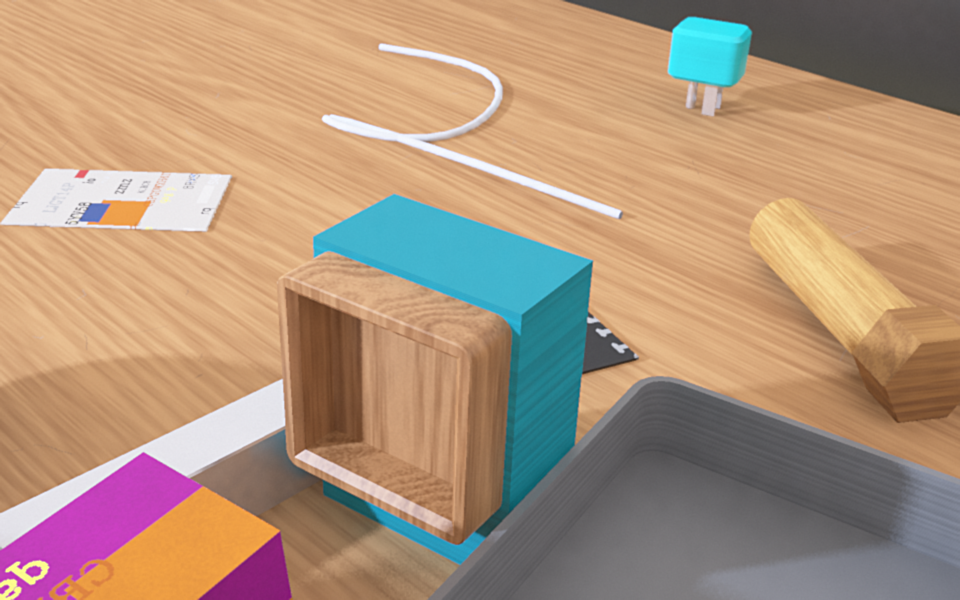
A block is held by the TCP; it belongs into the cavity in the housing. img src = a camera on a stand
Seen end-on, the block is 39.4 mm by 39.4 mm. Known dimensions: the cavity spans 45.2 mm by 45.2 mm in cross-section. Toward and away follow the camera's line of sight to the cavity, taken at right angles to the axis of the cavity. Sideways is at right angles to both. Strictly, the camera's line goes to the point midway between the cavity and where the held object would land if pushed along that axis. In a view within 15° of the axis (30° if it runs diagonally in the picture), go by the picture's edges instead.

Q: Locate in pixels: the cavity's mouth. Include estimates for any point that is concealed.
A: x=369, y=412
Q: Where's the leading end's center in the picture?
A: x=224, y=560
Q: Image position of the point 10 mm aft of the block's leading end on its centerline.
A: x=187, y=590
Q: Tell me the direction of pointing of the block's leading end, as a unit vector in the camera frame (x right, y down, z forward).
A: [0.59, -0.46, 0.66]
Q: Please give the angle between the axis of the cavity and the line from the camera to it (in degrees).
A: 51°
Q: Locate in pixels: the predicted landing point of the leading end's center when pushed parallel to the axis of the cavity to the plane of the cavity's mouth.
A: x=368, y=448
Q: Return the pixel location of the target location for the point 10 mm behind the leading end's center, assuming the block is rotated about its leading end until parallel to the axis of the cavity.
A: x=188, y=588
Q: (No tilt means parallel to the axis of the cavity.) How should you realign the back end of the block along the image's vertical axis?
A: Tilt it up
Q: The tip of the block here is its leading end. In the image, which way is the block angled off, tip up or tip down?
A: Tip up
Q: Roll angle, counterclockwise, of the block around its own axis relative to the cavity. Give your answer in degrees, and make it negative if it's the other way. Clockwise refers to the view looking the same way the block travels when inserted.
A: 1
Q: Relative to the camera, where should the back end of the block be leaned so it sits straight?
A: Toward the camera
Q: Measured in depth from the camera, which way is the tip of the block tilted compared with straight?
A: Toward the camera
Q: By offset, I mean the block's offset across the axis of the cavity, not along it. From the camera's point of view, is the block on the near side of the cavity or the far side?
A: The far side.
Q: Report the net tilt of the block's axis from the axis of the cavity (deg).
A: 6°
